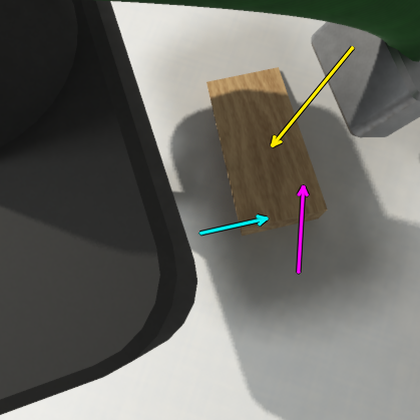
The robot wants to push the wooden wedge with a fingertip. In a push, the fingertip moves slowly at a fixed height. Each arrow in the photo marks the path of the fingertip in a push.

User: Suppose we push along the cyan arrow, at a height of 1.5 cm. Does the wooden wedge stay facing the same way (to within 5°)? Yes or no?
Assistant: No
